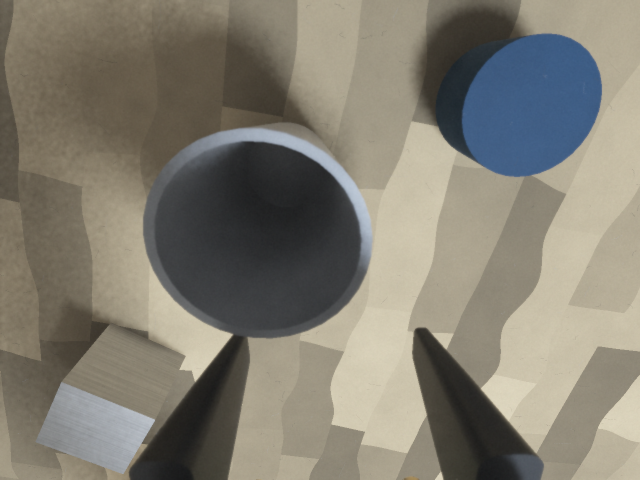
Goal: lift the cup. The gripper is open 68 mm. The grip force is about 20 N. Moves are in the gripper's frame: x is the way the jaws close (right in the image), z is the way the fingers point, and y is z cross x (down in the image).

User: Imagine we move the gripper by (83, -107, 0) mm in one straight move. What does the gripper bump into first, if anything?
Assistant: The cup

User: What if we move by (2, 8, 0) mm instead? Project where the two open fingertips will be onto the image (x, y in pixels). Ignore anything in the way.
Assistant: (255, 362) and (416, 358)

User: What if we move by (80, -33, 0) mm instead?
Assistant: (449, 272) and (632, 267)

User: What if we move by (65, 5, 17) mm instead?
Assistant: (397, 327) and (548, 323)

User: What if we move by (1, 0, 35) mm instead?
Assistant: (263, 300) and (399, 296)
